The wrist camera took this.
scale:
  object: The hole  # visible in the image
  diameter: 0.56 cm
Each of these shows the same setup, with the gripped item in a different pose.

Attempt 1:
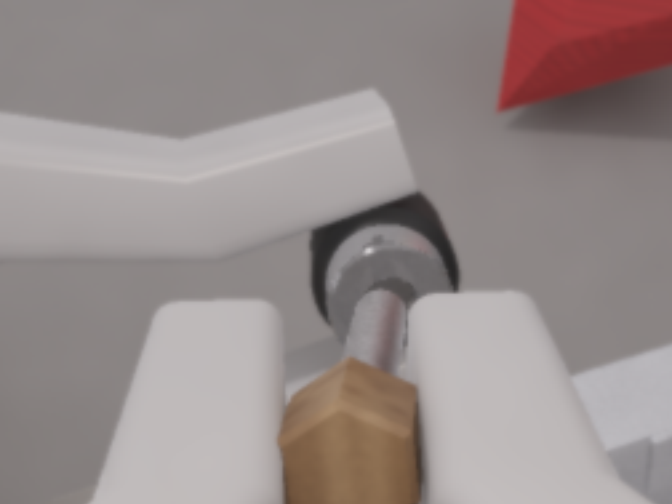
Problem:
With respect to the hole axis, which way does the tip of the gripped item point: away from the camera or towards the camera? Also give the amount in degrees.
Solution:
Away, 2.4°
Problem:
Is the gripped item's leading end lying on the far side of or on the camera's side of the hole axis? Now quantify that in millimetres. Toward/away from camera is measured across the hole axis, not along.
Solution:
Camera's side, 3.2 mm
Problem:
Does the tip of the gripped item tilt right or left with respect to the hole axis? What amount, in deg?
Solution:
Right, 6.3°

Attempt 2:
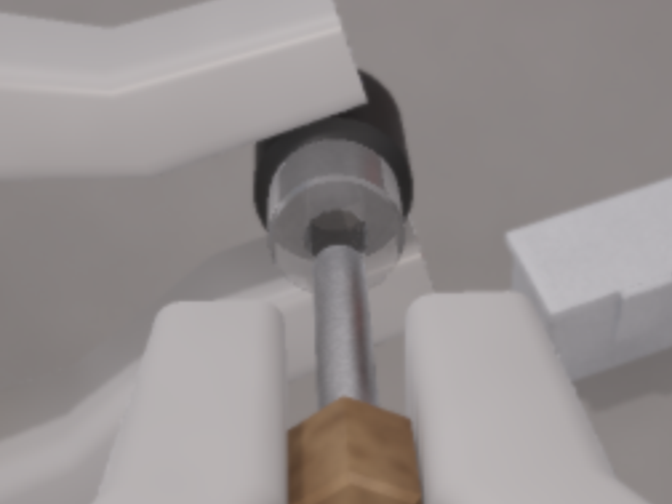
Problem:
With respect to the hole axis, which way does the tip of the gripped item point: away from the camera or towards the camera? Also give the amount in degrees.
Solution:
0.0°
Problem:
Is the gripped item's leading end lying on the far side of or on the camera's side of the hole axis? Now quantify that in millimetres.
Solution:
0.0 mm
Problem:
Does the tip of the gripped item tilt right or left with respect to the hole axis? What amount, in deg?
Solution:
0.0°

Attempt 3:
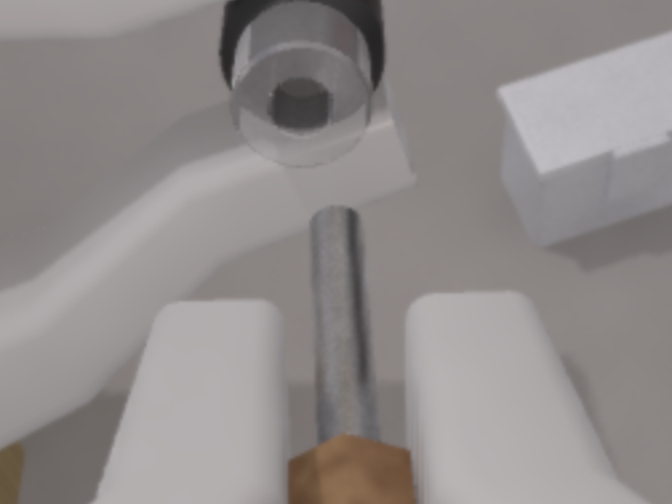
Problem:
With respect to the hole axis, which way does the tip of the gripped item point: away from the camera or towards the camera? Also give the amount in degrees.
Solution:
Towards, 7.2°
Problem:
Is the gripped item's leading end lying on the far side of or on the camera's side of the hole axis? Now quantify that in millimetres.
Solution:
Far side, 6.0 mm
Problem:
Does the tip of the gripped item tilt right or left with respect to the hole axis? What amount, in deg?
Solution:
Left, 1.8°

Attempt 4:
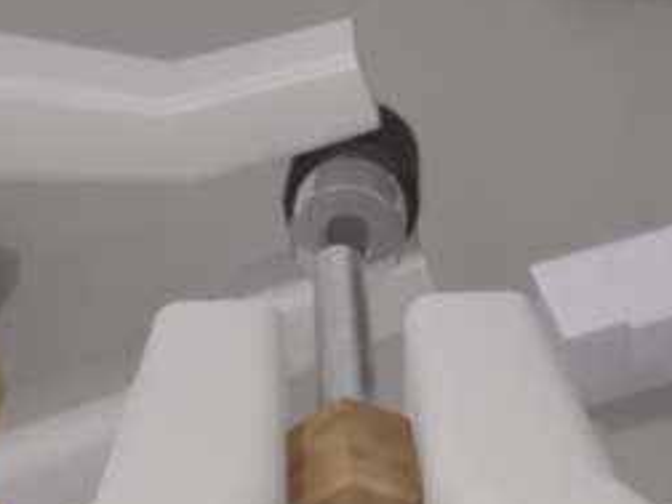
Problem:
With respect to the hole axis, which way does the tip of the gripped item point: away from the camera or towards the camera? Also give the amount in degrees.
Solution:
Towards, 2.8°
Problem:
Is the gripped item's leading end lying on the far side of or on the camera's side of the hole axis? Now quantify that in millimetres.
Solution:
Camera's side, 9.0 mm
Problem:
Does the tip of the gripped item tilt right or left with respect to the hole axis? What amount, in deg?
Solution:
Left, 5.1°

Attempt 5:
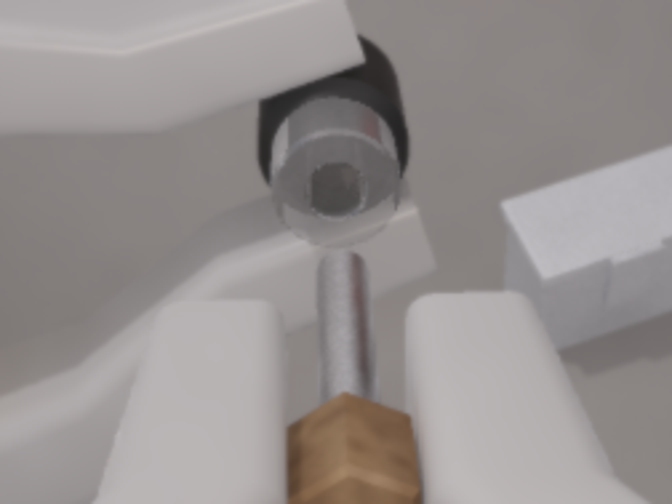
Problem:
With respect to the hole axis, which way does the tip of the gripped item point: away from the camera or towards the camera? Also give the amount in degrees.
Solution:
Away, 1.6°
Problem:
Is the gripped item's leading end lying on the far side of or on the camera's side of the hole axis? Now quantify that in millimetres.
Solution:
Far side, 1.4 mm
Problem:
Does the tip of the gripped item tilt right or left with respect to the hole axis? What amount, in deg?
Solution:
Right, 0.6°

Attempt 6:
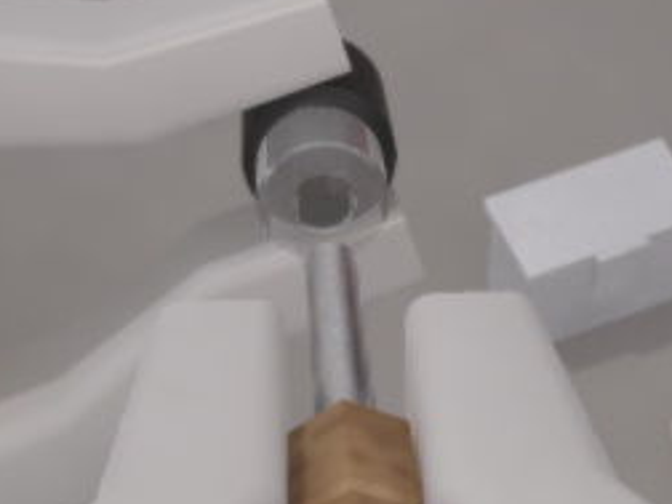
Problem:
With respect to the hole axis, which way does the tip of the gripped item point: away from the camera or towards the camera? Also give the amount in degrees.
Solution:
0.0°
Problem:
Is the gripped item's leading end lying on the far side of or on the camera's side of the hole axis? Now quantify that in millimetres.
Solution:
Far side, 0.3 mm
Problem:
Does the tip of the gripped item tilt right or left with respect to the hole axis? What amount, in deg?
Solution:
0.0°

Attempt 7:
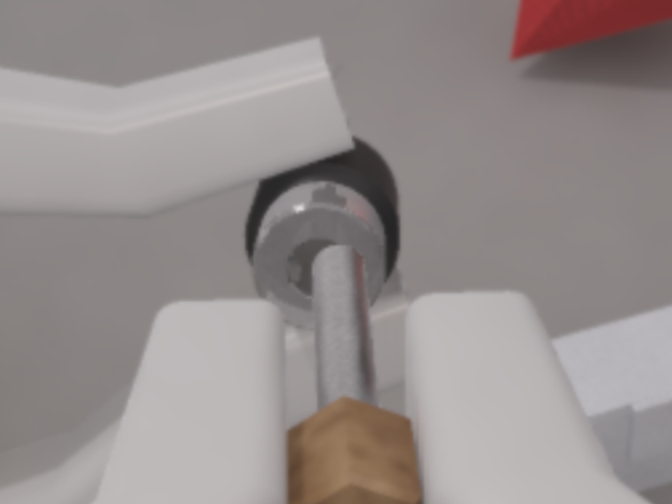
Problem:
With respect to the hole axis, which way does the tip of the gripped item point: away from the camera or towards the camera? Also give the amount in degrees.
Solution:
Towards, 10.4°
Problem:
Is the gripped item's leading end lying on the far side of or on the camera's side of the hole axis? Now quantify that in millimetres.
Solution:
Camera's side, 2.7 mm
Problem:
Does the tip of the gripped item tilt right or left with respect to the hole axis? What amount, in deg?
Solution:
Left, 4.5°

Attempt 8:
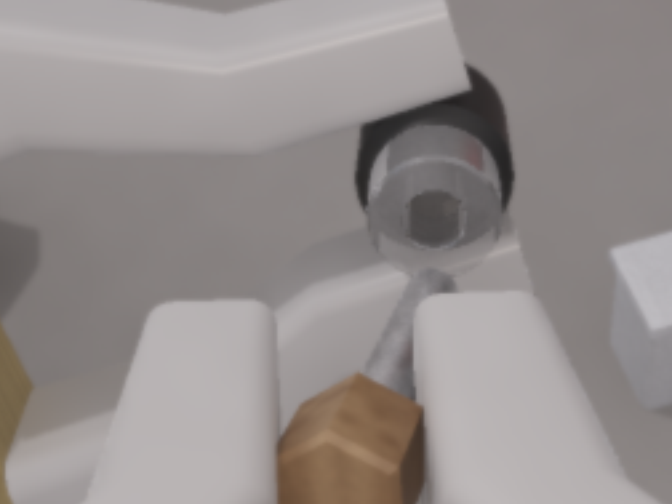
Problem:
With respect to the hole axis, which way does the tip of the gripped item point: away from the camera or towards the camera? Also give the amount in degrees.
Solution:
Away, 5.1°
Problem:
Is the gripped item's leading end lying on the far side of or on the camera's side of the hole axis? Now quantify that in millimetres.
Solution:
Far side, 3.2 mm
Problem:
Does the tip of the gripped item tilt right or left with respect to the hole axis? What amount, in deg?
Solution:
Right, 10.1°
